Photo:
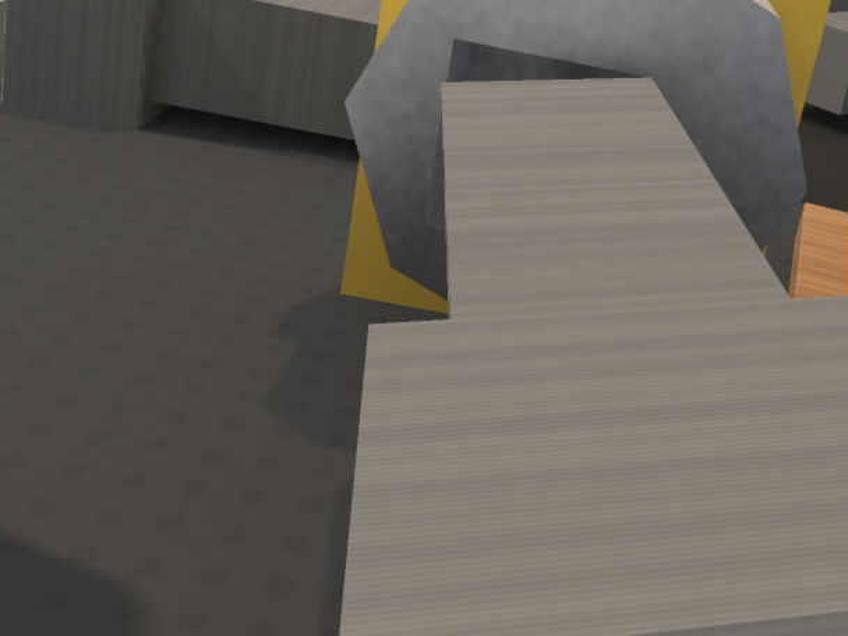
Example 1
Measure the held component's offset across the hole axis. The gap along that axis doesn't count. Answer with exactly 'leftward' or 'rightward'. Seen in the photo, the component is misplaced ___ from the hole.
rightward
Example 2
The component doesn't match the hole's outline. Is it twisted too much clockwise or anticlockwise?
anticlockwise
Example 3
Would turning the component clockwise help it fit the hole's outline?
Yes.
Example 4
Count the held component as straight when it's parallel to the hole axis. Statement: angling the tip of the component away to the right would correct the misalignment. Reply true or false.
true
